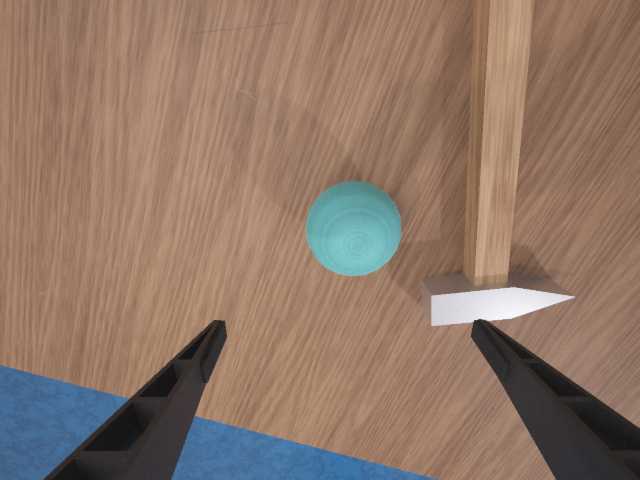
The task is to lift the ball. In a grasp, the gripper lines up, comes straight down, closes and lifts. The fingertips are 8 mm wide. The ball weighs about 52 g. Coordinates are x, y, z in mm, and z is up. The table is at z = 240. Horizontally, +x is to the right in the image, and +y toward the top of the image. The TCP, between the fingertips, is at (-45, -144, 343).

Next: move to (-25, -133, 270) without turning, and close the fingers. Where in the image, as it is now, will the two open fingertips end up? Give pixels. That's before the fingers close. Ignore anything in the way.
(293, 236) and (456, 235)

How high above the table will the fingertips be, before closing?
30 mm

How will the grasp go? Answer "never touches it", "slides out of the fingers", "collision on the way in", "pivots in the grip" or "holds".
holds

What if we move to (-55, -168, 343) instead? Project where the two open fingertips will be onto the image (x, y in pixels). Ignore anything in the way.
(208, 376) and (437, 376)

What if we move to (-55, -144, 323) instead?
(214, 301) and (428, 300)

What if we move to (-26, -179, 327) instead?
(284, 371) and (485, 370)

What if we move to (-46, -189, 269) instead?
(262, 317) and (408, 316)

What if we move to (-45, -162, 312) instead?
(247, 321) and (438, 320)

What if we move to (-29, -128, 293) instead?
(281, 242) and (467, 241)

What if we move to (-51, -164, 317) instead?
(231, 331) and (428, 330)

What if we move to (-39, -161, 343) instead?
(244, 363) and (478, 362)
